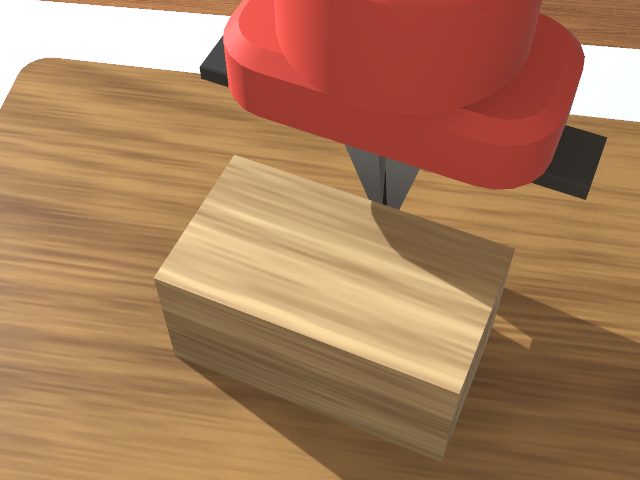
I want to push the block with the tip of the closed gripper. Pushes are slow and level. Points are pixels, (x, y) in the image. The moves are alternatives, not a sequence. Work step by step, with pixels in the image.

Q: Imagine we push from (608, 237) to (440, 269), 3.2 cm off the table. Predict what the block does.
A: Center of mass: (335, 305)
The line of the push goes through the center of mass.
The fingertip meets that side 54° from head-on, so it slides along it, and the force ends up left of the center of mass.
That turns it clockwise.
Answer: It slides, and turns clockwise by about 10° (seen from above).

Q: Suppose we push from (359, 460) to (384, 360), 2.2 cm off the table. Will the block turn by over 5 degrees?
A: Center of mass: (335, 305)
Looking along the push, its line passes 1.9 cm right of the center of mass.
Pushing on the right turns it counterclockwise.
Answer: Yes
